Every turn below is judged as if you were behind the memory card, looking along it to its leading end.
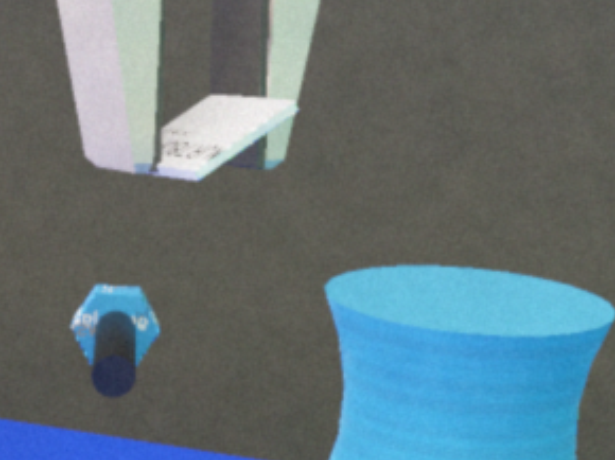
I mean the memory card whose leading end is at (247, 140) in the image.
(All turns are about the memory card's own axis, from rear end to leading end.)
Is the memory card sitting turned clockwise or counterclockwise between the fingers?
clockwise
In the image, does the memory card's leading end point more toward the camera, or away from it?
toward
